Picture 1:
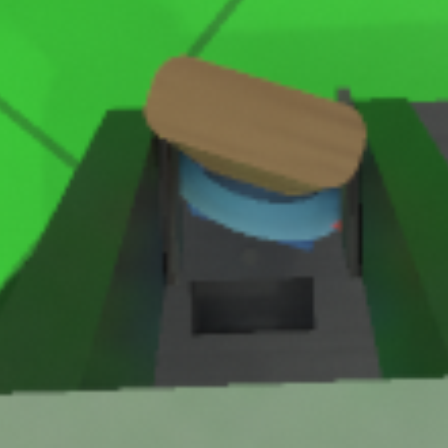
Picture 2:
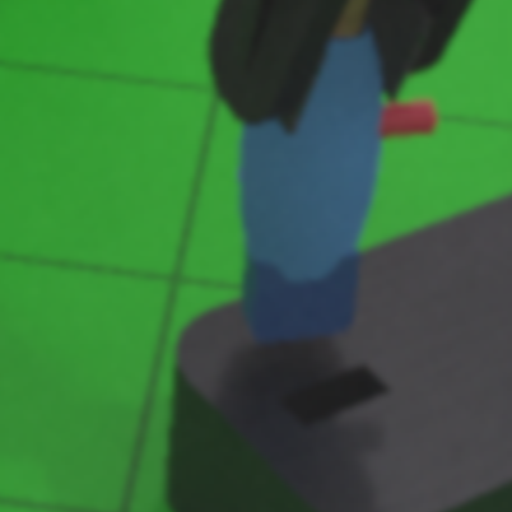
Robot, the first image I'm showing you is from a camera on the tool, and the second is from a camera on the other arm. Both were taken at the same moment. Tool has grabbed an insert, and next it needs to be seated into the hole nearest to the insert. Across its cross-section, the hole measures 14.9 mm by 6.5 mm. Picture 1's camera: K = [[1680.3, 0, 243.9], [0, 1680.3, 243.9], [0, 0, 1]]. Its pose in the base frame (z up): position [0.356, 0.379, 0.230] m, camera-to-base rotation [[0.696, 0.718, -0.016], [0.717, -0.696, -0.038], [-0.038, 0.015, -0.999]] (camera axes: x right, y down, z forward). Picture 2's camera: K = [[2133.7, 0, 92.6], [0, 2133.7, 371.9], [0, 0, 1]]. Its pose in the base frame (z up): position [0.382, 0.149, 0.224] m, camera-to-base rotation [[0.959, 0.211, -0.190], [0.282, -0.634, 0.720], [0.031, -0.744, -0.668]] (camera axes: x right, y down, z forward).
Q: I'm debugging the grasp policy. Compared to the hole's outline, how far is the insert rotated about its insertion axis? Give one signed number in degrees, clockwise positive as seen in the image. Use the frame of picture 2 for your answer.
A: 19.8°

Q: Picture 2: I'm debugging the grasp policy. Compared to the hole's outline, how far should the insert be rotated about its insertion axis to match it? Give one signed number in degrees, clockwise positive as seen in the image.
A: -19.8°

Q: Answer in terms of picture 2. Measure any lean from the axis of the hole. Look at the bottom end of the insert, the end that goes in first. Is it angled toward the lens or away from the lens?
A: toward

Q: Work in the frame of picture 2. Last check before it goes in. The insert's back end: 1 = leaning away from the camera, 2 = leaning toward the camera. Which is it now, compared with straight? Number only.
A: 1

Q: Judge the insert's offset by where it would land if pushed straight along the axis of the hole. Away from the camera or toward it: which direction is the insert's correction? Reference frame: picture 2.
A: Toward the camera.

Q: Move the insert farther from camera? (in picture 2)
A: No

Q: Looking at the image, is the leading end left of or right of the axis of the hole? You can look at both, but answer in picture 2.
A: left

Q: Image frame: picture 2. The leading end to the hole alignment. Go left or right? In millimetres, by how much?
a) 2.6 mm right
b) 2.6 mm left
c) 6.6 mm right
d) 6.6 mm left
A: c

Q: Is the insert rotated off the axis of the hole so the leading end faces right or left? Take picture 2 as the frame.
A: right

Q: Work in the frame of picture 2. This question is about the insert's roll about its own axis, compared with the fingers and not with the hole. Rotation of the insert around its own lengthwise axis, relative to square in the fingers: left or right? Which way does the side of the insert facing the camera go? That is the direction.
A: left
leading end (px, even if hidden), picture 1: (259, 209)
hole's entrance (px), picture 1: (252, 306)
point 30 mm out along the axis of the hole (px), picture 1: (242, 321)
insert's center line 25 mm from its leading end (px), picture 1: (258, 187)
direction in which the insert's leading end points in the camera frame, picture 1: [0.01, 0.07, 1.00]
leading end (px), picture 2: (296, 327)
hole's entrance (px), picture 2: (335, 395)
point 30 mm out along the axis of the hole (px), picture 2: (360, 221)
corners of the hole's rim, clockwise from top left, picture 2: (277, 399), (364, 363), (392, 390), (304, 427)
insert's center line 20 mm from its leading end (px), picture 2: (306, 205)
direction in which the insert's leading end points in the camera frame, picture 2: [-0.01, 0.80, 0.60]
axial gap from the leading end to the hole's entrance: 3.0 mm
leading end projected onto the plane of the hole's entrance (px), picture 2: (294, 343)
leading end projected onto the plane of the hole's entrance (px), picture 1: (260, 209)

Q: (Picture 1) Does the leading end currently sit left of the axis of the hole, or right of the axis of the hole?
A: right

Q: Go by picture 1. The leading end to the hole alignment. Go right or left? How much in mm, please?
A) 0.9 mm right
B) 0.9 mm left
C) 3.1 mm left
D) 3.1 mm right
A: B
